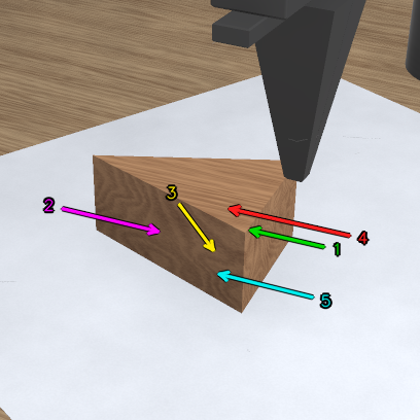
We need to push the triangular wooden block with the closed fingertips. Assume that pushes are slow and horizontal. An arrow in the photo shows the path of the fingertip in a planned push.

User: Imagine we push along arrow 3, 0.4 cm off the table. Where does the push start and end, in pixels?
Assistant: From (179, 204) to (213, 249)

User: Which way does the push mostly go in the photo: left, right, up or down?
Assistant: down

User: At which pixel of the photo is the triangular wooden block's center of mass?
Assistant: (209, 219)

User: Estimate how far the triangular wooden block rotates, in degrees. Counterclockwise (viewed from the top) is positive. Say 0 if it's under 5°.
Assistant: 0
